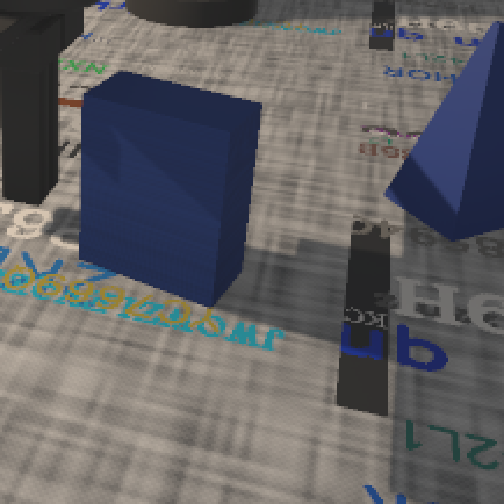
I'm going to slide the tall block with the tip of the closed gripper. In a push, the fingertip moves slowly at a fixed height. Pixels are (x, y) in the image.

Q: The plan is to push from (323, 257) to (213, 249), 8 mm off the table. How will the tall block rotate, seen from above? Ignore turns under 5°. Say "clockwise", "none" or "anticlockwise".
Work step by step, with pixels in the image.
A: In the image, it goes mostly left.
The center of mass is at (165, 186). Projected to the push's height, it's at (160, 247).
The push's line passes through the center of mass.
Pushing left, through the center of mass, slides it with almost no turn.
Answer: none
